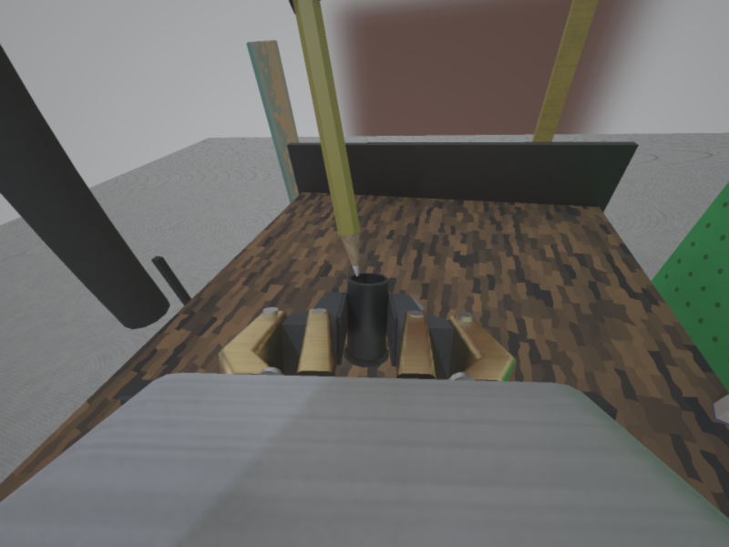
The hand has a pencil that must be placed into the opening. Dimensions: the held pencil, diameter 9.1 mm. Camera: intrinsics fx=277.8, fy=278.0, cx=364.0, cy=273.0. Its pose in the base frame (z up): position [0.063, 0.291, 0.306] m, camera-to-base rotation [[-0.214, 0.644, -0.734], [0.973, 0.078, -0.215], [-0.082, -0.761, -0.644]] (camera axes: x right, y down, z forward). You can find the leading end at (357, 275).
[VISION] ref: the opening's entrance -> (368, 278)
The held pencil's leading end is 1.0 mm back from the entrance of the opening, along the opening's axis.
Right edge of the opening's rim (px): (385, 278)
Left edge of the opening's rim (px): (350, 278)
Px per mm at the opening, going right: 2.4
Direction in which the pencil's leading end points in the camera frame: [0.17, 0.96, 0.23]
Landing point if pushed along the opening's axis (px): (357, 277)
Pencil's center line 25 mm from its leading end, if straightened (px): (358, 214)
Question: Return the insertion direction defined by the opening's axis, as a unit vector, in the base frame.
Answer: [0.42, 0.00, -0.91]
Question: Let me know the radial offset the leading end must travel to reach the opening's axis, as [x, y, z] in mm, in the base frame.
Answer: [-0.7, 4.4, -0.3]
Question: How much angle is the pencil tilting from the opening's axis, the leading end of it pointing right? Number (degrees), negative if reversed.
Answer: 10.8
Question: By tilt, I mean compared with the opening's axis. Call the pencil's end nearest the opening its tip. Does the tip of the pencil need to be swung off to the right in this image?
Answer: No.
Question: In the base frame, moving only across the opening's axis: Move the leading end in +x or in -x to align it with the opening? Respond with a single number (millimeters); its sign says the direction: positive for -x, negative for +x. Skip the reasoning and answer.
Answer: 0.7
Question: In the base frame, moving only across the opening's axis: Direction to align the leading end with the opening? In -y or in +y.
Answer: +y
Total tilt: 11.0°
